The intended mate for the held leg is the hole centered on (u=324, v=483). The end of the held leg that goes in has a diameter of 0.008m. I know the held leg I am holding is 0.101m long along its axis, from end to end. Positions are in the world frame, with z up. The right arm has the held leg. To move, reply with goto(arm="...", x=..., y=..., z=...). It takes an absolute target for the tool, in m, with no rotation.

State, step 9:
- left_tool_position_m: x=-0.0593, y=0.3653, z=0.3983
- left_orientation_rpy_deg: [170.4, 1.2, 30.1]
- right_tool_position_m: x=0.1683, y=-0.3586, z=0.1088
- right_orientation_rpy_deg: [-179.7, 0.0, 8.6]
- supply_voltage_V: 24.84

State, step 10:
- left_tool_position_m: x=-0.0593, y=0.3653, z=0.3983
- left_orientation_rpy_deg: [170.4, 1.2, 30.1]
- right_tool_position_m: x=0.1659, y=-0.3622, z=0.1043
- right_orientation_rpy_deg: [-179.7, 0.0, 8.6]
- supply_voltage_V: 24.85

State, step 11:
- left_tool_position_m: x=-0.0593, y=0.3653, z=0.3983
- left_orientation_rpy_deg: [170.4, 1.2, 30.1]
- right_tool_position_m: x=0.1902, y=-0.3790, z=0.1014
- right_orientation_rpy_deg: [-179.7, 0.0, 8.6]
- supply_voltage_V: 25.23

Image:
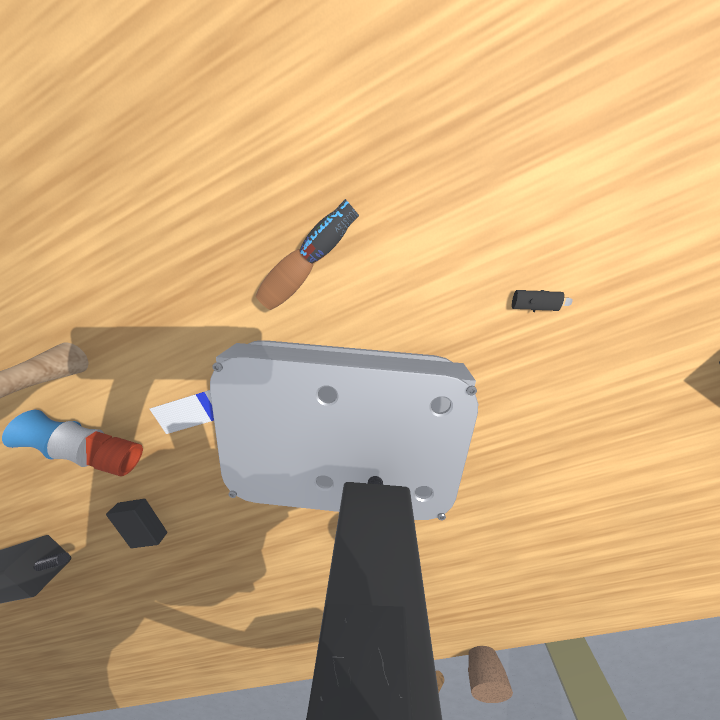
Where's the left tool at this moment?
x=-0.0593, y=0.3653, z=0.3983

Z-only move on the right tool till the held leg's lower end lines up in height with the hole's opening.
goto(arm="right", x=0.1902, y=-0.3790, z=0.1005)
